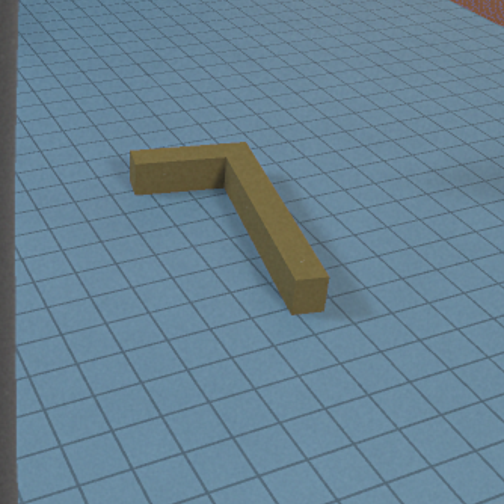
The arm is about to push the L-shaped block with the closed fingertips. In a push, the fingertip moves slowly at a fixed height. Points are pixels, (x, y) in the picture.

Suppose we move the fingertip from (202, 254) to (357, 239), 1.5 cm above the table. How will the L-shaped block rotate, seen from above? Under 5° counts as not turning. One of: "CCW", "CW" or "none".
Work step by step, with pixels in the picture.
In the picture, it goes mostly right.
The center of mass is at (240, 204). Projected to the push's height, it's at (240, 197).
The push's line passes below the center of mass.
Pushing right, below the center of mass, turns it counterclockwise.
Answer: CCW
